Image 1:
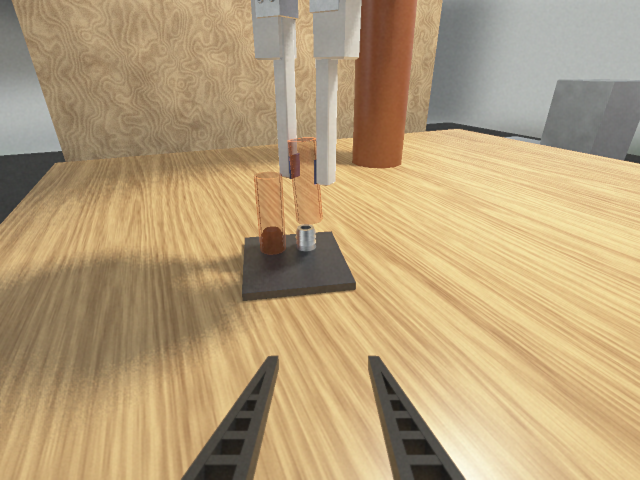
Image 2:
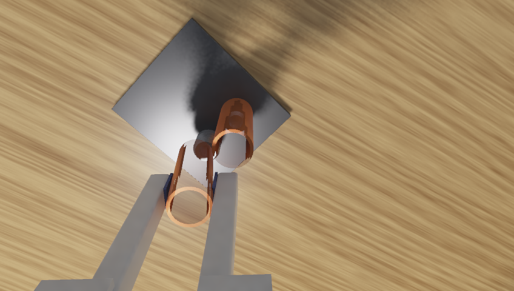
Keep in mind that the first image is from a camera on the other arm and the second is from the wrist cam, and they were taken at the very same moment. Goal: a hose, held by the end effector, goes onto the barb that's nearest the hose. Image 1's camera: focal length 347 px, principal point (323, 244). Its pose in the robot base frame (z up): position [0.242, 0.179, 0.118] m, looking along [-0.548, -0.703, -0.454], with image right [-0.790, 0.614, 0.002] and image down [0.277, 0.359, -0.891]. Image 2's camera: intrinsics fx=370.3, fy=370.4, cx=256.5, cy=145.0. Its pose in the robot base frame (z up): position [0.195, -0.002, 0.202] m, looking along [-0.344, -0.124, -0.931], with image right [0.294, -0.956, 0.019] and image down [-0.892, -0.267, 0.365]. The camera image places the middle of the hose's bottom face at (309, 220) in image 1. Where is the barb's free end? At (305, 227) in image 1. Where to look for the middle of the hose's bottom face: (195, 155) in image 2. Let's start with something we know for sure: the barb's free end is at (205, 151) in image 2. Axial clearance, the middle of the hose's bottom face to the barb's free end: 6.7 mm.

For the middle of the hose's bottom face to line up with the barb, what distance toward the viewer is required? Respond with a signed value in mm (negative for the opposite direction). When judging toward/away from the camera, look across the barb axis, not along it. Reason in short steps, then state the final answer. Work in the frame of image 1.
Image 1: leading end at (309, 220), barb at (305, 227)
Image 2: leading end at (195, 155), barb at (205, 151)
Let g be the gap along the axis, d the offset away from image 1's camera, and s the offset to the right in image 1
s ≈ 2.9 mm
In image 1 it looks 4.8 mm out along the axis: 0.91 g + 0.41 d = 4.8
In image 2 it looks -4.2 mm across the axis (right is positive): 0.82 d - 0.57 s = -4.2
Solving: g = 6.7 mm, d = -3.1 mm
=> -3.1
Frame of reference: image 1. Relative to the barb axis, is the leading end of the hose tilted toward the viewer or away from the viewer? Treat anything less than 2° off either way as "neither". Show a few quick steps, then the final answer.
If it were straight, the hose would be seen about 67° from end-on
It's seen about 70° from end-on
Its rear end leans 70 - 67 = 3° away from the viewer, so its leading end points toward the viewer
=> toward
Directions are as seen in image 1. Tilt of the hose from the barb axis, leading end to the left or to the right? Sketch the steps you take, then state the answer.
Leading end at (309, 220)
50 mm back along its center line: (302, 143)
If it were straight, that would be at (308, 144)
The difference has a component of 6.2 px to the left
At about 1.64 px/mm, that's 6.2 / 1.64 = 3.8 mm
Its rear end leans asin(3.8 / 50) = 4° that way, so its leading end points to the right
=> right
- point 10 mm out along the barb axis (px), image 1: (305, 213)
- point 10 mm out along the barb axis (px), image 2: (203, 159)
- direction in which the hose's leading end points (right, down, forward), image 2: [-0.11, -0.35, 0.93]
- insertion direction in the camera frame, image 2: [-0.02, -0.37, 0.93]
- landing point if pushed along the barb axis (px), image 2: (197, 150)
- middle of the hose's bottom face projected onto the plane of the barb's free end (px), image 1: (309, 229)
